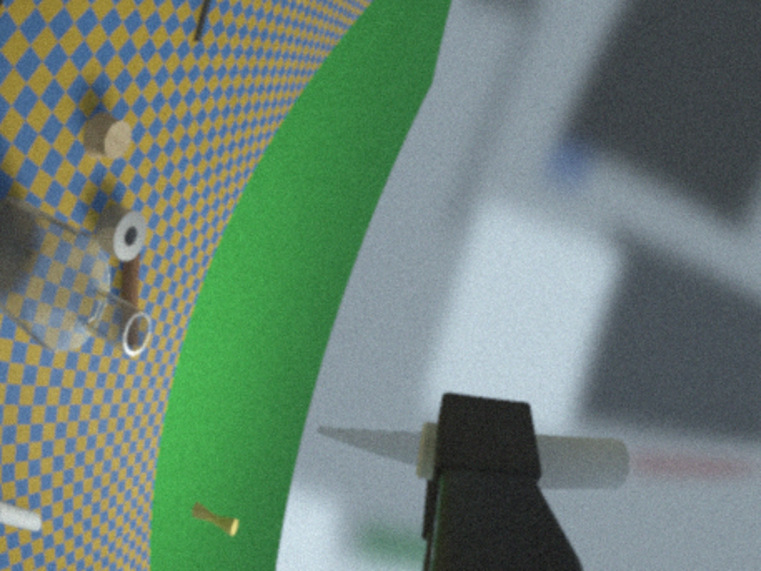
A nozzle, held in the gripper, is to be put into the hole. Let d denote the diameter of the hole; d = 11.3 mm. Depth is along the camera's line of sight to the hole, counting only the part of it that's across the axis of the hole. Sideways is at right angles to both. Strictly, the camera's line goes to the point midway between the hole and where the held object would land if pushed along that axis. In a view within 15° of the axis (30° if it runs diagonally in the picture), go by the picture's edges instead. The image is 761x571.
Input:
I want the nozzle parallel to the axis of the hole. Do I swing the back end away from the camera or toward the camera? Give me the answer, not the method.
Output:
away

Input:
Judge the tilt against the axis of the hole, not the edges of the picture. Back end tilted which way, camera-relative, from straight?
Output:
Toward the camera.

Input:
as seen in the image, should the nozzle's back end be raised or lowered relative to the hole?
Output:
it should be lowered.

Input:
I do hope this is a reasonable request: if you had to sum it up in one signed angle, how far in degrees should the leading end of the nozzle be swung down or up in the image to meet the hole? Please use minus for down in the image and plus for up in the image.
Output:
+5°

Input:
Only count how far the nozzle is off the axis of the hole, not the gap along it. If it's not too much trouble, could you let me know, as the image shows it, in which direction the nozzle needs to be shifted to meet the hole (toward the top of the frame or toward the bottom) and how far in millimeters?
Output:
Toward the top of the frame, 4 mm

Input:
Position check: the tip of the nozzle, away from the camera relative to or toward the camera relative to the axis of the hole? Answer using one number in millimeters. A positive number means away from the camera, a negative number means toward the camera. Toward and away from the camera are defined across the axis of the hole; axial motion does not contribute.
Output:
-2

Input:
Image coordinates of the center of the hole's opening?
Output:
(137, 333)

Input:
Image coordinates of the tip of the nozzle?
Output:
(318, 429)

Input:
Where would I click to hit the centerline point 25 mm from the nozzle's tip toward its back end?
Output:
(415, 448)

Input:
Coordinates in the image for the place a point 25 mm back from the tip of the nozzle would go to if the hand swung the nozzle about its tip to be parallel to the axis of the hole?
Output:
(413, 457)

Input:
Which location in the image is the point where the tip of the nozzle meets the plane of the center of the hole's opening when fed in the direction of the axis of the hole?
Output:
(128, 345)
